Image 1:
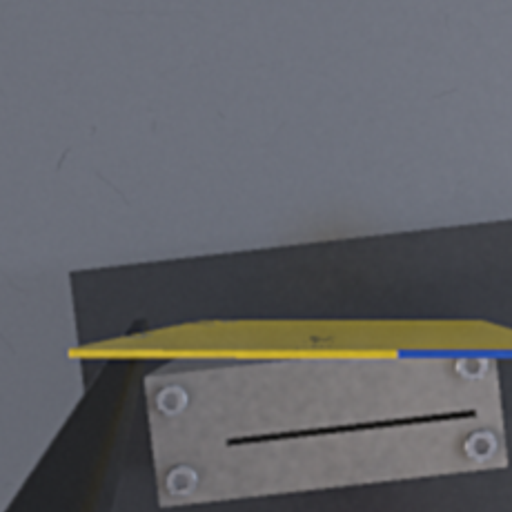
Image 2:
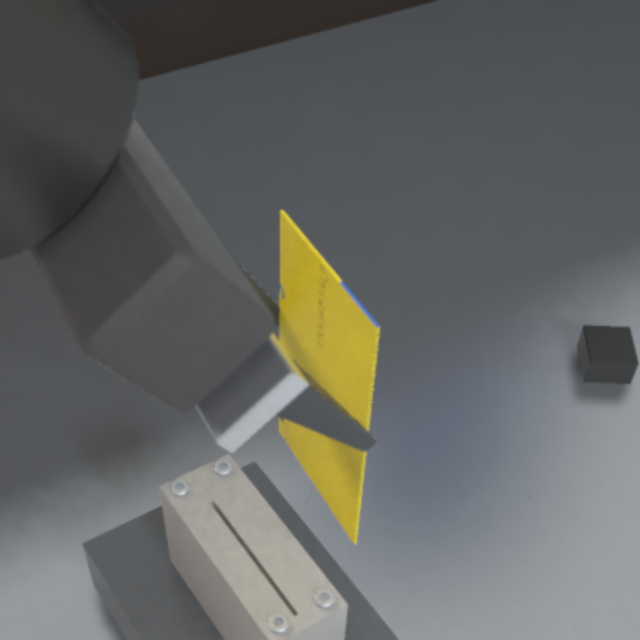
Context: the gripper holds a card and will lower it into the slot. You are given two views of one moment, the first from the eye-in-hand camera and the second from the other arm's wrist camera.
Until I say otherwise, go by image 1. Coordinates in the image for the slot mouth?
x=351, y=427
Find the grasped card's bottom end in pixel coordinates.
x=341, y=322
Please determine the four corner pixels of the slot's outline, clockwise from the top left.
x=228, y=438, x=472, y=409, x=473, y=417, x=229, y=446
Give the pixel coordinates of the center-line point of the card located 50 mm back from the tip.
x=333, y=336
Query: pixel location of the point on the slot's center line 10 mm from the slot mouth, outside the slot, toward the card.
x=352, y=436
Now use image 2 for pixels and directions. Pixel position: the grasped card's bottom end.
x=315, y=484
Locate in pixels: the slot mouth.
x=252, y=556
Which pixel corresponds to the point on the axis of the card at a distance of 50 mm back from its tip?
x=321, y=369
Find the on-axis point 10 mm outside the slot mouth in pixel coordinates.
x=251, y=538
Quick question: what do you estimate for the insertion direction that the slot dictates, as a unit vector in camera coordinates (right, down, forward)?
[0.00, 0.61, 0.79]
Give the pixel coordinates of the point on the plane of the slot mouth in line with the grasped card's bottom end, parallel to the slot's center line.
x=313, y=526
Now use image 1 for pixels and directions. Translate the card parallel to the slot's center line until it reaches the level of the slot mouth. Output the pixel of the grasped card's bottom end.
x=340, y=316
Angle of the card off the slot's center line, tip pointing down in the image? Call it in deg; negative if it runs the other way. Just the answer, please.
1
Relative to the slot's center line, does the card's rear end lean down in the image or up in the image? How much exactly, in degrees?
Up, 1°
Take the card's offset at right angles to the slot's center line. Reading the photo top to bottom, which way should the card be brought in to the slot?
Toward the bottom
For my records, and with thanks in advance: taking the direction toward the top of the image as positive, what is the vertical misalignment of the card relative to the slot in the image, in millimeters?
+24.2 mm
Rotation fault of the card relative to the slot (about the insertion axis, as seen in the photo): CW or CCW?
CW
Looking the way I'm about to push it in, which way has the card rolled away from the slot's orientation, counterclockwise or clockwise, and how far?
Clockwise, 7°.
